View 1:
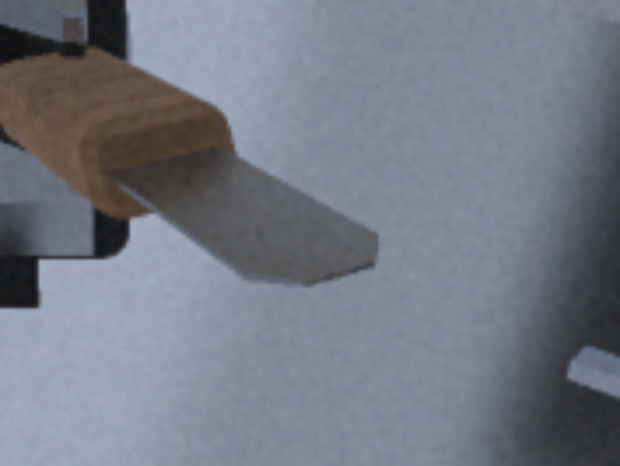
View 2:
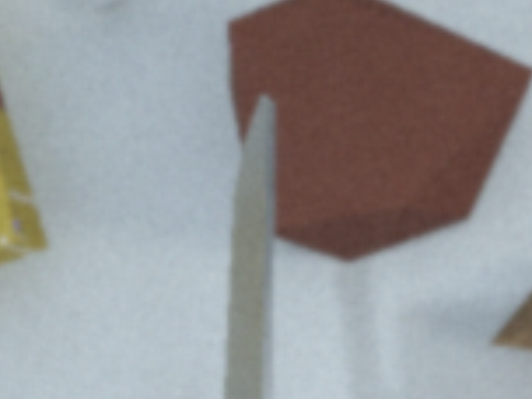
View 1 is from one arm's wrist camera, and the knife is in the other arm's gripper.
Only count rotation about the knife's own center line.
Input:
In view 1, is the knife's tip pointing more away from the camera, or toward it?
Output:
toward
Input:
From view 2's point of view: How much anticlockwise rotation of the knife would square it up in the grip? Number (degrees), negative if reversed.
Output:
+15
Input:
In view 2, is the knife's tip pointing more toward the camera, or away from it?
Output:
away
